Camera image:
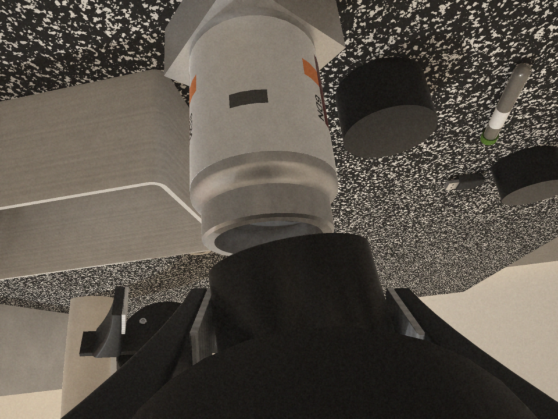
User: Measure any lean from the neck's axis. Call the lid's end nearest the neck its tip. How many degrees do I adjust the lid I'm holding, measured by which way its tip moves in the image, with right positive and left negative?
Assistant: 5°
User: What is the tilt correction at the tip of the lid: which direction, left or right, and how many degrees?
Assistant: Right, 5°
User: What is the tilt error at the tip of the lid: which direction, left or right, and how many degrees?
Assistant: Left, 5°
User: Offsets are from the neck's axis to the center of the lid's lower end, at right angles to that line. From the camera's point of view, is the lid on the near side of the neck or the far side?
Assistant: The near side.
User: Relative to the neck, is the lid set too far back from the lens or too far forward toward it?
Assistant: Too far forward toward the lens, 4.4 mm.
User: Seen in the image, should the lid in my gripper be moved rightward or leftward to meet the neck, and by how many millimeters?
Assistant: Leftward, 5.8 mm
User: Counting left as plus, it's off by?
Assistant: -5.8 mm
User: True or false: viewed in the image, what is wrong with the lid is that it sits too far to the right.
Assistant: True
